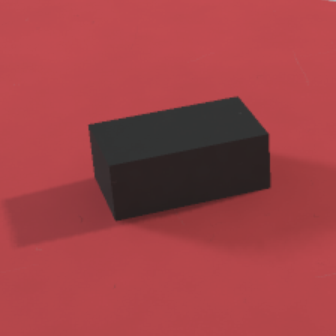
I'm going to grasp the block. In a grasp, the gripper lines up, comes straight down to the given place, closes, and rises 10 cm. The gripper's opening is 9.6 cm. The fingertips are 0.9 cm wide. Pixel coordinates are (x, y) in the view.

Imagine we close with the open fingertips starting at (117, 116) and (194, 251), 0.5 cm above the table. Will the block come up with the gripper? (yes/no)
yes
